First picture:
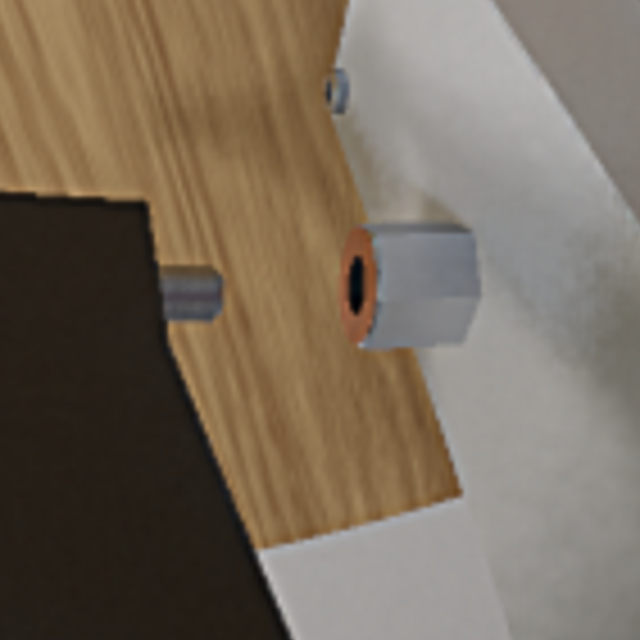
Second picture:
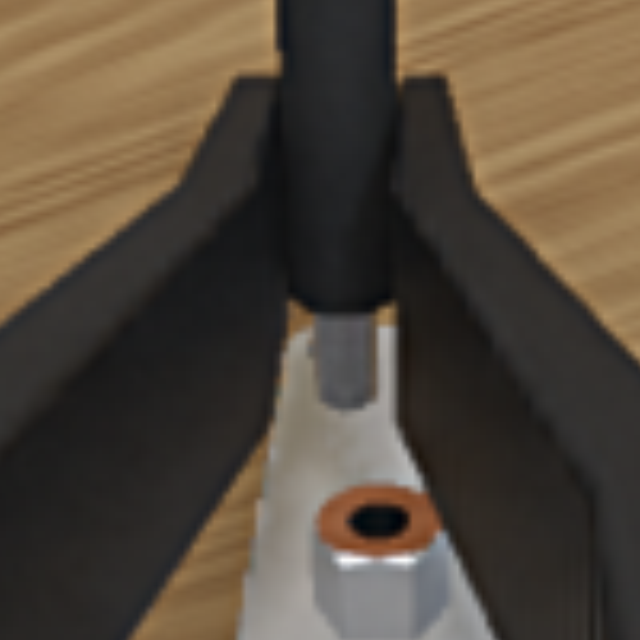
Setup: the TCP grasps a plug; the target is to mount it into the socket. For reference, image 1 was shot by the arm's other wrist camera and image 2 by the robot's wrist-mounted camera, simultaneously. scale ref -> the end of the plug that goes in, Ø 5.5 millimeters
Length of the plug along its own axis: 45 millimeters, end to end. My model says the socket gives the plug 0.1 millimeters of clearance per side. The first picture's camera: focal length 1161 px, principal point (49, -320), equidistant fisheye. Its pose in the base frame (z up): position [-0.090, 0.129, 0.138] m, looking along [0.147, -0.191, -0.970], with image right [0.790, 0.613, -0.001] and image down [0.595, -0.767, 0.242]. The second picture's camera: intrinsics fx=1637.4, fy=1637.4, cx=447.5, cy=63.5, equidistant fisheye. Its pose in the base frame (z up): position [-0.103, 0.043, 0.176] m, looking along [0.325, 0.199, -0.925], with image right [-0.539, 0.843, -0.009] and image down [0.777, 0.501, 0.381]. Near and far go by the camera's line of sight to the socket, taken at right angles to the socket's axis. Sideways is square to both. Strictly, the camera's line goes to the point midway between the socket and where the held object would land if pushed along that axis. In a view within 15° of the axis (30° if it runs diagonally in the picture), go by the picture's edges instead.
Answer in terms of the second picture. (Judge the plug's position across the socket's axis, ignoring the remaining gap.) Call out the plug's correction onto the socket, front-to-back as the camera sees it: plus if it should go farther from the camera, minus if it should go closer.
-1.6 mm
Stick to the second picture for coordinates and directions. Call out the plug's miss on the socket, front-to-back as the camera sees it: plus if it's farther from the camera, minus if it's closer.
+1.6 mm
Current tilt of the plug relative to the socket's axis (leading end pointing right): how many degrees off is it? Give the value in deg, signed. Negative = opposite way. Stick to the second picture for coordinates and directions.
0
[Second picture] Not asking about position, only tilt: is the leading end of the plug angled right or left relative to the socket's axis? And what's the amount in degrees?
0 degrees
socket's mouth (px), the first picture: (357, 285)
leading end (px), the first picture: (220, 294)
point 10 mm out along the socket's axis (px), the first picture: (251, 286)
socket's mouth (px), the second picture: (378, 521)
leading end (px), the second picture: (348, 399)
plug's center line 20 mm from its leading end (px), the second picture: (341, 191)
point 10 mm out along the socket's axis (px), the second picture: (376, 430)
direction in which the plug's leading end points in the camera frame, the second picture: [0.00, 0.92, 0.38]
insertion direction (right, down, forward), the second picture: [0.00, 0.92, 0.38]
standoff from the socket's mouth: 12.3 mm
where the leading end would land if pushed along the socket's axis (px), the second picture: (352, 511)
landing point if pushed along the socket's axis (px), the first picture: (348, 294)
